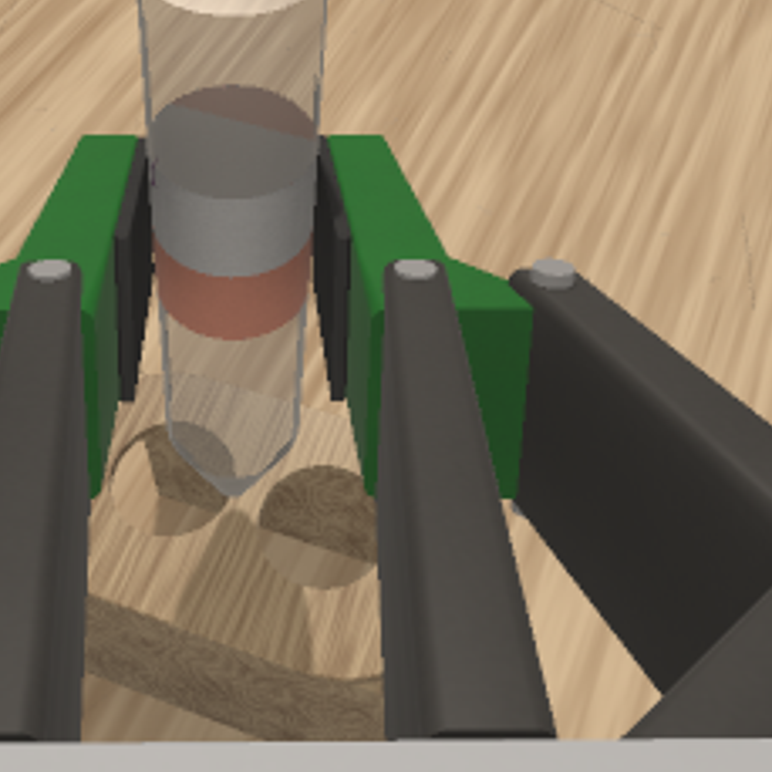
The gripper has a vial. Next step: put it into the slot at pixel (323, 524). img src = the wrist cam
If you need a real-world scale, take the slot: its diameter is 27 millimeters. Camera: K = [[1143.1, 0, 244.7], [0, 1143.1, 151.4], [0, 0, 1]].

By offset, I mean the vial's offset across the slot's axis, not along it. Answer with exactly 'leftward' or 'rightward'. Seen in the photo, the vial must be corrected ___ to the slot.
rightward
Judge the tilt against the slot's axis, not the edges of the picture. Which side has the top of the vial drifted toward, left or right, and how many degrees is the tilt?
Right, 5°
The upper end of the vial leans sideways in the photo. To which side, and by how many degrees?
Right, 5°
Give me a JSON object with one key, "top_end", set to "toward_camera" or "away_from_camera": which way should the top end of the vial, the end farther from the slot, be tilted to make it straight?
{"top_end": "toward_camera"}
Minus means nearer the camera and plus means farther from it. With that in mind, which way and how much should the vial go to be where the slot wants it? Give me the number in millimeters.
-7.9 mm
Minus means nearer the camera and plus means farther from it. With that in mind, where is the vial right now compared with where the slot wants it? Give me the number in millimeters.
+7.9 mm
